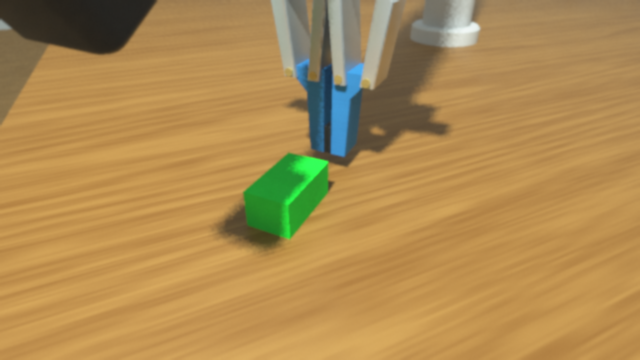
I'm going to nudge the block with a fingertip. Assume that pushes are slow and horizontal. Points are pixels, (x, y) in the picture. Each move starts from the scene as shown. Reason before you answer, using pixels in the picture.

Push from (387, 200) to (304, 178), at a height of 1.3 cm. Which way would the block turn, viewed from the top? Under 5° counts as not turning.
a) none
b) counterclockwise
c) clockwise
Center of mass: (289, 192)
Looking along the push, its line passes 1.1 cm right of the center of mass.
Pushing on the right turns it counterclockwise.
Answer: b

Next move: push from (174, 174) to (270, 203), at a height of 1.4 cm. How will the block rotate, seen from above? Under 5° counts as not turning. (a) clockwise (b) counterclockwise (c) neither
Center of mass: (289, 192)
Looking along the push, its line passes 1.7 cm right of the center of mass.
Pushing on the right turns it counterclockwise.
Answer: b

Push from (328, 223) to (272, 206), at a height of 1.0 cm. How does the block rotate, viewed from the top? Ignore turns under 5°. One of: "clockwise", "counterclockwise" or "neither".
Center of mass: (289, 192)
Looking along the push, its line passes 1.3 cm left of the center of mass.
Pushing on the left turns it clockwise.
Answer: clockwise
